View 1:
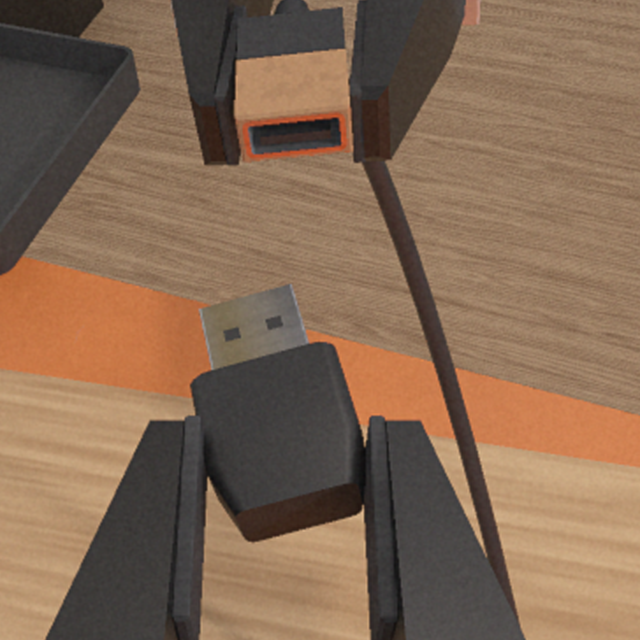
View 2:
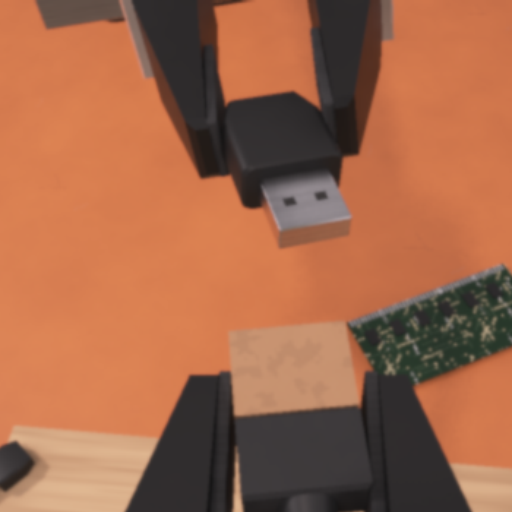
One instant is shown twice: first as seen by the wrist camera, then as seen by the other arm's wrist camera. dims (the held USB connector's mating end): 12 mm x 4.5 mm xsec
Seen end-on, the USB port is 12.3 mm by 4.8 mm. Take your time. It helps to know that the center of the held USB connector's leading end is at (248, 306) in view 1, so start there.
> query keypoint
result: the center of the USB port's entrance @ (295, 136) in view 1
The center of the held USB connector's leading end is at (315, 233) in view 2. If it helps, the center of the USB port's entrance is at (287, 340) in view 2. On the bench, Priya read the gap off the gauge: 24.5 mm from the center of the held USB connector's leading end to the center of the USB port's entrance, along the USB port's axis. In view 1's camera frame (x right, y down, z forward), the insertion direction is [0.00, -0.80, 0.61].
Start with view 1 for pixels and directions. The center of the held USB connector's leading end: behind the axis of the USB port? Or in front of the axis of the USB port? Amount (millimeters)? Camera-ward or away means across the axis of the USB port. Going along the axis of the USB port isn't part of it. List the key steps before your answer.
View 1: tip at (248, 306), USB port at (295, 136)
View 2: tip at (315, 233), USB port at (287, 340)
Let g be the gap along the axis, d the offset away from view 1's camera, and s the offset to the right in view 1
s ≈ -6.1 mm
In view 1 it looks 20.6 mm out along the axis: 0.62 g + 0.79 d + 0.03 s = 20.6
In view 2 it looks 16.3 mm out along the axis: 0.82 g - 0.56 d - 0.04 s = 16.3
Solving: g = 24.4 mm, d = 7.1 mm
=> 7.1 mm behind
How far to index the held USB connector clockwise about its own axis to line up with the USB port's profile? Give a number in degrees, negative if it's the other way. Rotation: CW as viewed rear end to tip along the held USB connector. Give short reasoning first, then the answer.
Across its tip, its midline runs from (202, 319) to (294, 293)
Matched to the USB port, that would run from (201, 317) to (294, 295)
So it's rolled about 3° anticlockwise
=> 3
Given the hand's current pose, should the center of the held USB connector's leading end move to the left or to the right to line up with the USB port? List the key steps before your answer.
Tip at (248, 306), USB port at (295, 136)
Gap along the axis ≈ 24.5 mm
Pushed straight in, it lands at (250, 178)
Its miss has a component of 44.3 px to the left
Scale that way ≈ 7.26 px/mm
Offset = 44.3 / 7.26 = 6.1 mm
=> Right
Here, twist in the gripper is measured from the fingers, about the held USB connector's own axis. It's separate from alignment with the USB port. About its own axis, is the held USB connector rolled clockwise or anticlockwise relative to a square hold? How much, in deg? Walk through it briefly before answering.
Across its tip, its midline runs from (202, 319) to (294, 293)
Square in the fingers, that would run from (201, 313) to (294, 299)
So it's rolled about 10° anticlockwise
=> 10 deg anticlockwise
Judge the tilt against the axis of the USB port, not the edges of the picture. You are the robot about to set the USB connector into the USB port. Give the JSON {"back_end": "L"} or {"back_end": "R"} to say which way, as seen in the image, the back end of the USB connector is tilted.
{"back_end": "R"}
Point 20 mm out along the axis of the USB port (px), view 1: (297, 239)
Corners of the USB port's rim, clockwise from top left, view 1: (247, 126), (339, 116), (341, 145), (252, 154)
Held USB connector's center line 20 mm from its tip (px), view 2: (279, 151)
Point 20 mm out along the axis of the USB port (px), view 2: (273, 230)
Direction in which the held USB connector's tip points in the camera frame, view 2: [0.30, 0.78, -0.55]
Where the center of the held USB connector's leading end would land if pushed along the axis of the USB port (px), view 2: (336, 362)
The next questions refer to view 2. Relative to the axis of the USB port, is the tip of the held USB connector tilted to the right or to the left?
Right
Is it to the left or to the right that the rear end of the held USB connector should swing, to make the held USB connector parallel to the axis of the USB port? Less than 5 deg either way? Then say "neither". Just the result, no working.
Right
